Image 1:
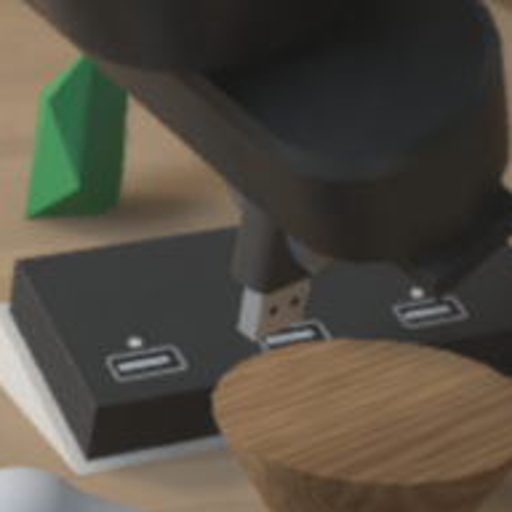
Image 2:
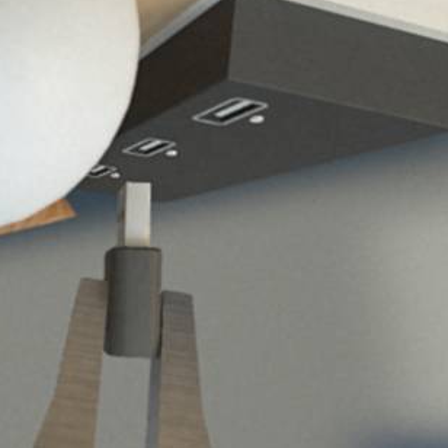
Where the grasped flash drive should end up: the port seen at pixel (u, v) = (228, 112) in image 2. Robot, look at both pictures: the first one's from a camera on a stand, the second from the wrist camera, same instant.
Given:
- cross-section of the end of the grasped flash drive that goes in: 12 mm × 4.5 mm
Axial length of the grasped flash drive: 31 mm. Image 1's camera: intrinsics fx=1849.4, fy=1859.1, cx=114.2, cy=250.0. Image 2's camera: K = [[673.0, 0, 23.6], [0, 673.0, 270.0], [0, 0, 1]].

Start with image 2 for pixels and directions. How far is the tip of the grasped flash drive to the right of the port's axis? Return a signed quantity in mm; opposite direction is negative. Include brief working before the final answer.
Leading end at (133, 187), port at (228, 112)
Gap along the axis ≈ 10.8 mm
Pushed straight in, it lands at (139, 131)
Its miss has a component of 85.8 px to the left
Scale that way ≈ 5.75 px/mm
Offset = 85.8 / 5.75 = 14.9 mm
Answer: -14.9

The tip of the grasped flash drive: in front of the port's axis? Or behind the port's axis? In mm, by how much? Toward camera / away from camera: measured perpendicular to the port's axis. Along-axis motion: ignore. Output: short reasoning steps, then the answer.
Image 2: leading end at (133, 187), port at (228, 112)
Image 1: leading end at (270, 325), port at (146, 363)
Let g be the gap along the axis, d the offset away from image 2's camera, and s the offset to the right in image 2
s ≈ -14.9 mm
In image 2 it looks 14.3 mm out along the axis: 0.95 g + 0.3 d + 0.02 s = 14.3
In image 1 it looks 20.5 mm across the axis (right is positive): 0.54 d - 0.84 s = 20.5
Solving: g = 10.7 mm, d = 14.8 mm
Answer: Behind, 14.8 mm

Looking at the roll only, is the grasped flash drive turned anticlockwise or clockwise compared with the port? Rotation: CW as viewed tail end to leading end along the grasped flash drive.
Anticlockwise

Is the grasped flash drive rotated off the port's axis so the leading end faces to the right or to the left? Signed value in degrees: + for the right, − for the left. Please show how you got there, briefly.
Leading end at (133, 187)
30 mm back along its center line: (128, 345)
If it were straight, that would be at (117, 344)
The difference has a component of 11.3 px to the right
At about 5.37 px/mm, that's 11.3 / 5.37 = 2.1 mm
Its tail end leans asin(2.1 / 30) = 4° that way, so its leading end points to the left
Answer: -4

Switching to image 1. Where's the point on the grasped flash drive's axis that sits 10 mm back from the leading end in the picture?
(278, 280)

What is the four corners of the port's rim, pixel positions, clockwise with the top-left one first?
(109, 359), (172, 348), (183, 366), (119, 378)

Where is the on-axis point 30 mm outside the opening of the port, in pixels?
(171, 233)

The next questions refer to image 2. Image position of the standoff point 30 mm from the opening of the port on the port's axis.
(210, 292)

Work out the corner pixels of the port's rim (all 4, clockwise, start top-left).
(195, 118), (236, 99), (264, 105), (221, 123)

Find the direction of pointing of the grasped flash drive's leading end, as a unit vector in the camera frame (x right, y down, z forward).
[0.04, -1.00, 0.03]

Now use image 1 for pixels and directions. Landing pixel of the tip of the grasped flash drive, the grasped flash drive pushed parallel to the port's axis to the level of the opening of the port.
(259, 369)

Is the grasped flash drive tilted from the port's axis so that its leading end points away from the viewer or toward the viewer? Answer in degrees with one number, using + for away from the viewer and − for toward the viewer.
-4
